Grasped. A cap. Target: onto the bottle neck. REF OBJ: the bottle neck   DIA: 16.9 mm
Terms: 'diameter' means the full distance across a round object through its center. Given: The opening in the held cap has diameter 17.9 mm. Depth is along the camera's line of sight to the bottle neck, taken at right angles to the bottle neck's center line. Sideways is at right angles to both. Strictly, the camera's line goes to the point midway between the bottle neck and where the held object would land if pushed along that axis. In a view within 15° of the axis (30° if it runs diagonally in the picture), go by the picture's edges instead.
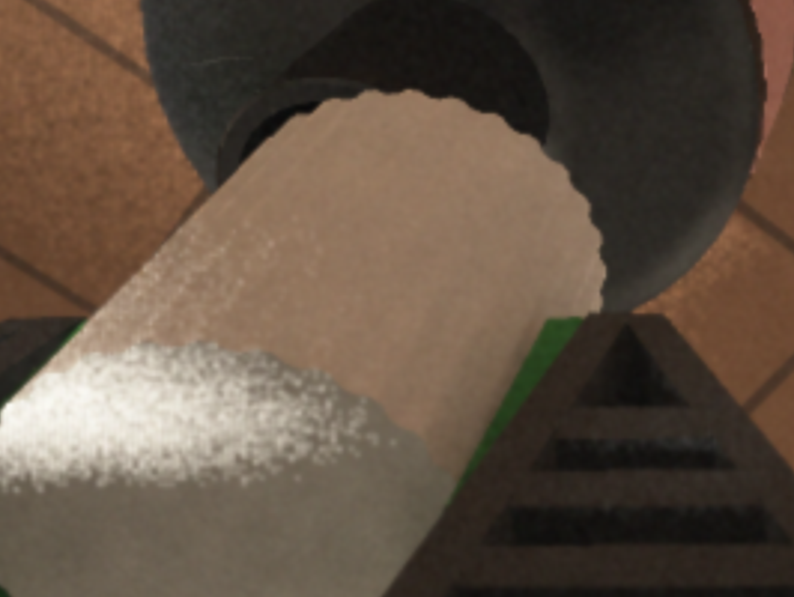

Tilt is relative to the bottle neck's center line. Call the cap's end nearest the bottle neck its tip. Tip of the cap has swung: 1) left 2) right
1

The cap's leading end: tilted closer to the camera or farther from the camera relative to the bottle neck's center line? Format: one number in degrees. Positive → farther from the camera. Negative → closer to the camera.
3

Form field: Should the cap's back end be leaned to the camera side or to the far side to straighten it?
The back end should be leaned 3° to the far side.

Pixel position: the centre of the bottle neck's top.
[346, 198]

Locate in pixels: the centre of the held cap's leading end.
[423, 256]

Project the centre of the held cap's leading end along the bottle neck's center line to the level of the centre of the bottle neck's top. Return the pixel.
[464, 202]
